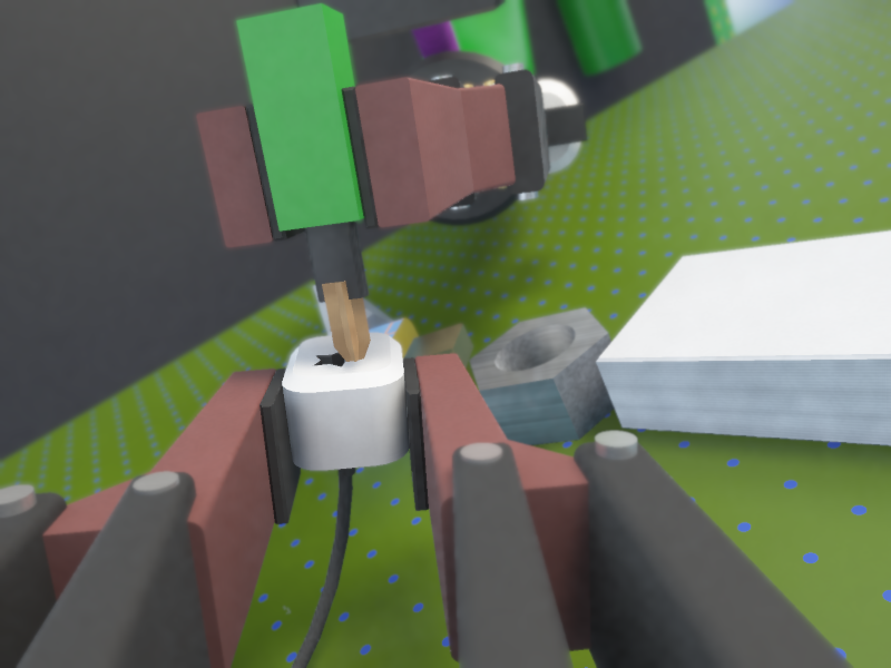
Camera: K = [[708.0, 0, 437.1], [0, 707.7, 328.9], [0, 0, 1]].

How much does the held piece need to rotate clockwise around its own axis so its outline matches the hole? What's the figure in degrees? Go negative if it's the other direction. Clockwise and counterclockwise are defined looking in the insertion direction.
-14
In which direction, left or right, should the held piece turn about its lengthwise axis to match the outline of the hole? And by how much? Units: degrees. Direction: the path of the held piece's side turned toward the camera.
right, 14°
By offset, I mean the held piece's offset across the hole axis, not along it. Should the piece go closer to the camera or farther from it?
Farther
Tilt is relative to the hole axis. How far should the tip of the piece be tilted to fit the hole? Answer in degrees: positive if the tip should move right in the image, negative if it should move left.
-5°
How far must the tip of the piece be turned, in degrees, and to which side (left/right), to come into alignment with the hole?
5 degrees, left
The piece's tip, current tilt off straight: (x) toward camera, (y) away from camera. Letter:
x
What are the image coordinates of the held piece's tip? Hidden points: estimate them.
(355, 359)
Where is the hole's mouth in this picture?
(334, 358)
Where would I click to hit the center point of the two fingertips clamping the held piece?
(312, 167)
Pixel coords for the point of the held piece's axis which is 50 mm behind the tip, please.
(295, 38)
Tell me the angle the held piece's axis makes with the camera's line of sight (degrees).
74°
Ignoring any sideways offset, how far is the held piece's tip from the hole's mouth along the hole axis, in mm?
1 mm
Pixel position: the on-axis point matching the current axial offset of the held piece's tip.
(334, 351)
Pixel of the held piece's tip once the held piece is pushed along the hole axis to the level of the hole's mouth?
(356, 366)
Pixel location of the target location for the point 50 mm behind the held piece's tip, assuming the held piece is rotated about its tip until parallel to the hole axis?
(323, 32)
